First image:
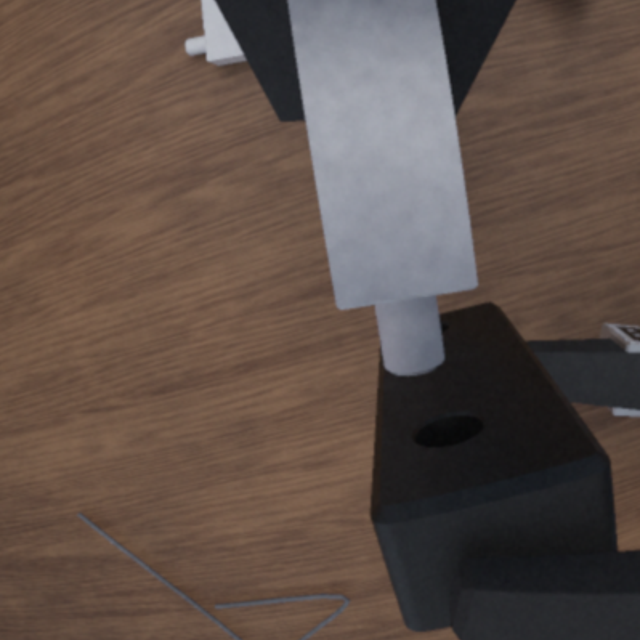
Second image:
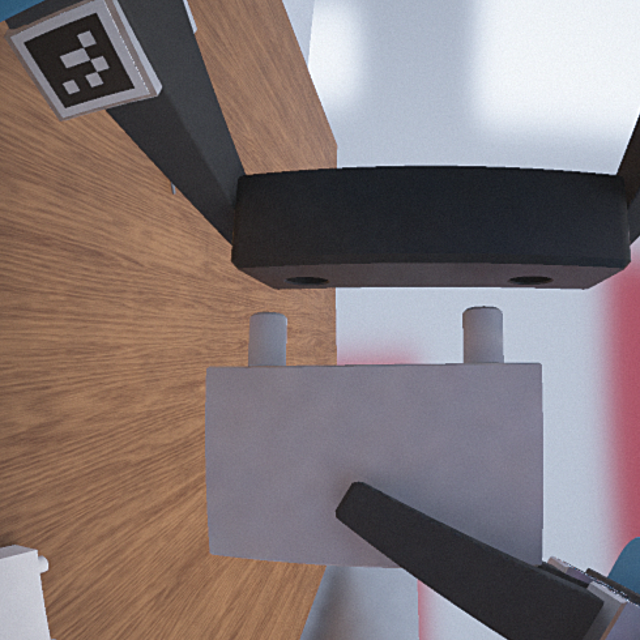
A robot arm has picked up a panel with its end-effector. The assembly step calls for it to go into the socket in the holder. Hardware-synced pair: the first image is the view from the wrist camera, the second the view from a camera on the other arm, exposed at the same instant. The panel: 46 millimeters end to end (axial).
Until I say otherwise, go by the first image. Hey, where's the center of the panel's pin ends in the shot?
(404, 322)

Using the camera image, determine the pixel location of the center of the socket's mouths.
(435, 368)

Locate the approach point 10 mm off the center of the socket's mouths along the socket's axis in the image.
(420, 303)

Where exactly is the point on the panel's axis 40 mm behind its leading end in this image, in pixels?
(365, 66)

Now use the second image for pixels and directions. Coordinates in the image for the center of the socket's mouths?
(418, 279)

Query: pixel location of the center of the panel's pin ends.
(371, 311)

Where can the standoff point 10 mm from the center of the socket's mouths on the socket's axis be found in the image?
(417, 334)

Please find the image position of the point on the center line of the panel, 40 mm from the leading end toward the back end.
(372, 526)

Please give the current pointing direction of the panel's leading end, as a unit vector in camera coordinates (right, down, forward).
[-0.01, -0.99, 0.11]

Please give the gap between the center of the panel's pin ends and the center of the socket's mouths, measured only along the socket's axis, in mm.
5 mm

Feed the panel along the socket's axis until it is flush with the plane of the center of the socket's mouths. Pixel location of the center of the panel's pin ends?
(372, 283)

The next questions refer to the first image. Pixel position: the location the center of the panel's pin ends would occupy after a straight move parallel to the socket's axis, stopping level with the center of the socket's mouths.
(412, 354)

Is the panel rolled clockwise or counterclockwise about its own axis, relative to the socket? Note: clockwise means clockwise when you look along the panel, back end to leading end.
Counterclockwise

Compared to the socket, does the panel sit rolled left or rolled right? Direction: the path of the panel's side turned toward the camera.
Right

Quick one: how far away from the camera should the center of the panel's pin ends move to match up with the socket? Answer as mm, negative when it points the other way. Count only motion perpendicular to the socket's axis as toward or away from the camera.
-9

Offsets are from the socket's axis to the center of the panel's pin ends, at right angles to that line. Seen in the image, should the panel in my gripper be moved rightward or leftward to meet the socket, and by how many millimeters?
Rightward, 3 mm

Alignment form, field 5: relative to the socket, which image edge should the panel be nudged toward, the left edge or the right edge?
Right edge

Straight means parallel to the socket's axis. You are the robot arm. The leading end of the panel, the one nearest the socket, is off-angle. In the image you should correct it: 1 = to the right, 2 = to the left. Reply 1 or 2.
1

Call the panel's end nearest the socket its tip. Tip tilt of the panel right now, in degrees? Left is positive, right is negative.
+5°

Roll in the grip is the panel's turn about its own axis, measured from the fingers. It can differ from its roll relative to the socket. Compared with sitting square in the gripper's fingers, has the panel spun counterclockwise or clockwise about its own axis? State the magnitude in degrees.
0°
